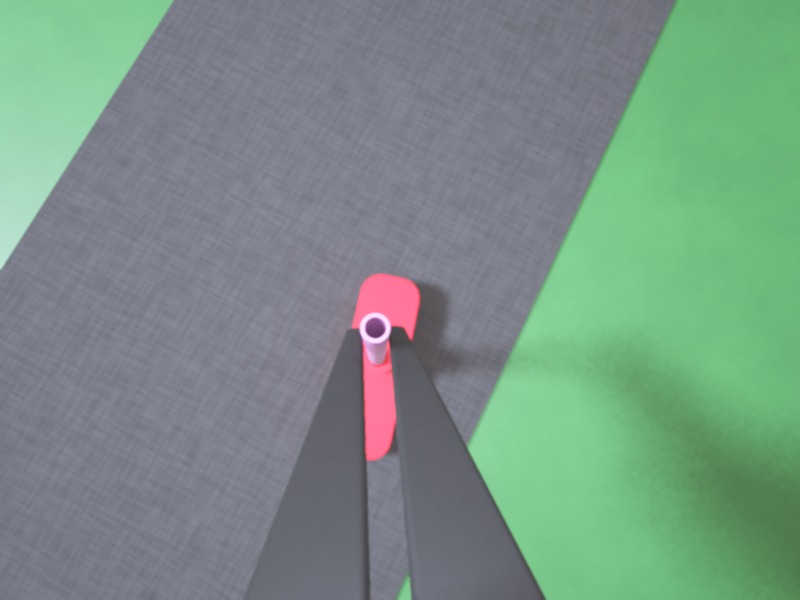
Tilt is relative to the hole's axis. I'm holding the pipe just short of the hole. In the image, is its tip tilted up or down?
Down
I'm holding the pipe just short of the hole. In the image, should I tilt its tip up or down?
Up
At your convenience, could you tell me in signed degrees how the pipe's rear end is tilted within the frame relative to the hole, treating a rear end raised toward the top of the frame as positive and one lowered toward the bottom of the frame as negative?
+2°
